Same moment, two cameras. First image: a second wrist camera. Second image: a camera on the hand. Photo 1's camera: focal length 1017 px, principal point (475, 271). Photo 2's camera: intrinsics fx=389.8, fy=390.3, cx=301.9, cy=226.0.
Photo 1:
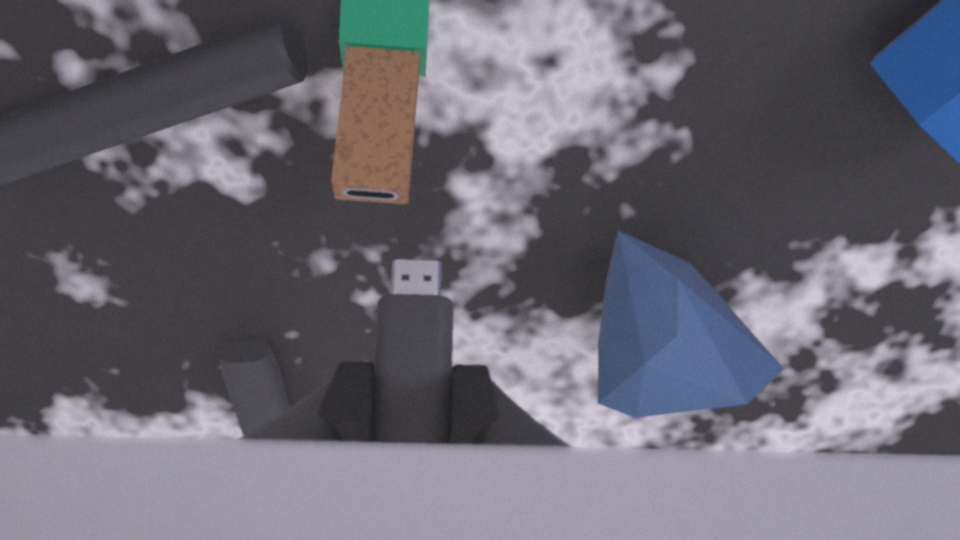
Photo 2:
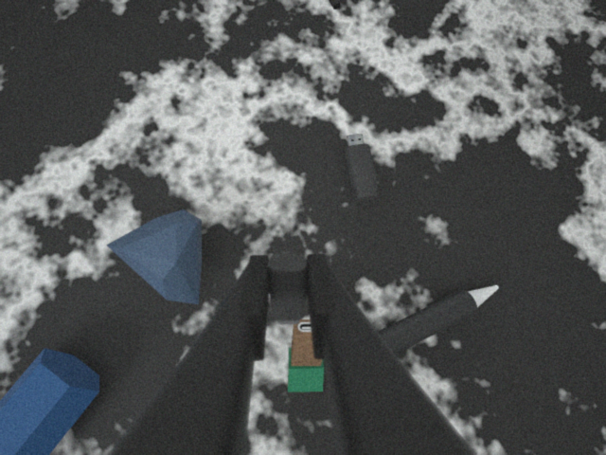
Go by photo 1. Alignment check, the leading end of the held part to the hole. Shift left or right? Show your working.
Leading end at (417, 261), hole at (370, 194)
Gap along the axis ≈ 14.3 mm
Pushed straight in, it lands at (423, 184)
Its miss has a component of 51.6 px right
Scale that way ≈ 5.7 px/mm
Offset = 51.6 / 5.7 = 9.1 mm
Answer: Left

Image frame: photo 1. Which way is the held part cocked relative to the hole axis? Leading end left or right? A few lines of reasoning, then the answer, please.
Leading end at (417, 261)
30 mm back along its center line: (410, 439)
If it were straight, that would be at (403, 438)
The difference has a component of 7.9 px right
At about 6.3 px/mm, that's 7.9 / 6.3 = 1.3 mm
Its tail end leans asin(1.3 / 30) = 2° that way, so its leading end points left
Answer: Left

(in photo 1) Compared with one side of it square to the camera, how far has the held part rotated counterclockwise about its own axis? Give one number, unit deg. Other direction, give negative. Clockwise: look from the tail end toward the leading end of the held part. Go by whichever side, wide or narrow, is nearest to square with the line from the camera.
1

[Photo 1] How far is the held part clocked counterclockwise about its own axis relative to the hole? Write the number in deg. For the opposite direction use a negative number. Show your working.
Across its leading end, its midline runs from (392, 260) to (441, 262)
Matched to the hole, that would run from (392, 260) to (441, 262)
So it's rolled about 0°
Answer: 0

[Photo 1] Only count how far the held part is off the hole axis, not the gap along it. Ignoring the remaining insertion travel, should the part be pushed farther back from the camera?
Yes.

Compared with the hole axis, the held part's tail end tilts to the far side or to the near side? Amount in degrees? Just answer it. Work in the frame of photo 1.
0°
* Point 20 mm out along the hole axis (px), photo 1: (360, 300)
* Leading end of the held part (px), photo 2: (288, 321)
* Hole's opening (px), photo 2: (310, 326)
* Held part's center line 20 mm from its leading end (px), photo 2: (288, 289)
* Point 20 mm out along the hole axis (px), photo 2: (314, 299)
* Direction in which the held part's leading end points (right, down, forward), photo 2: [-0.02, 0.70, 0.71]
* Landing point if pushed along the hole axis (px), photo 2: (287, 340)

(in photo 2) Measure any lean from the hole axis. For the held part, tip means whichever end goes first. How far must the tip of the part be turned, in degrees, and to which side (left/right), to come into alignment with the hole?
2 degrees, left

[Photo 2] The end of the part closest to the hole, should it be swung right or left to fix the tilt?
It should be swung left.
